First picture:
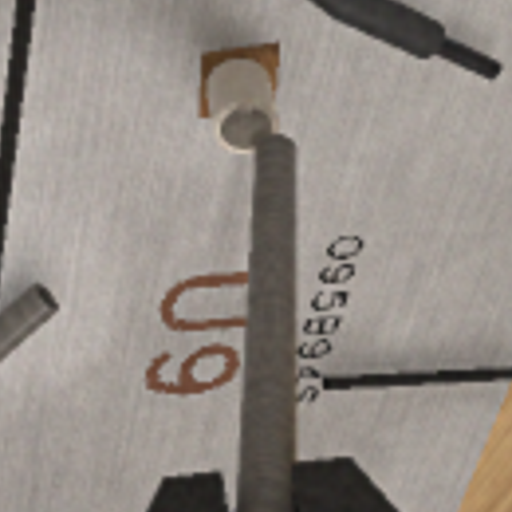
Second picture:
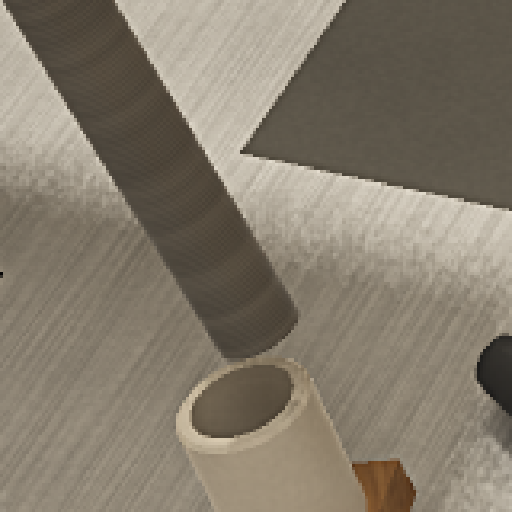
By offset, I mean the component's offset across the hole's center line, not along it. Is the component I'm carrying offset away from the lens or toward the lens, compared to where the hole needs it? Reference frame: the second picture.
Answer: It's offset toward the lens.
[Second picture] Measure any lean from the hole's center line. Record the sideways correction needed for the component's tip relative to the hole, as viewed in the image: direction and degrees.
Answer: Left, 5°
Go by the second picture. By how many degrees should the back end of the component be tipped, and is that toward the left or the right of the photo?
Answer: 5°, toward the right.
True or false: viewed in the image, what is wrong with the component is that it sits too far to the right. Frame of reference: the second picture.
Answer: True
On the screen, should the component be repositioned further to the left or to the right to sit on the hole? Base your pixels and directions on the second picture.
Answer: It should be repositioned further to the left.
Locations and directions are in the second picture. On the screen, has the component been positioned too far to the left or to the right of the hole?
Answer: It has been positioned too far to the right.
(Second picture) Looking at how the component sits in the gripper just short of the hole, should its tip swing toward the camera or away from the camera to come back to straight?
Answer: Its tip should swing 7° away from the camera.
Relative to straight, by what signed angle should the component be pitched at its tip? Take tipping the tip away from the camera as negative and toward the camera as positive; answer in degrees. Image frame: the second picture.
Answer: -7°
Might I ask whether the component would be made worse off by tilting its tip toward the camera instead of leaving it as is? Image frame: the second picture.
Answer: Yes
